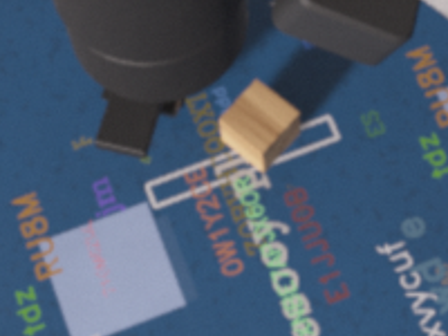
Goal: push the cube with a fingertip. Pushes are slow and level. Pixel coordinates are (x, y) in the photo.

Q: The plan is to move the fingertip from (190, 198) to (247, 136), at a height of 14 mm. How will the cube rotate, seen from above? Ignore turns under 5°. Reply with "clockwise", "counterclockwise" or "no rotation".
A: no rotation
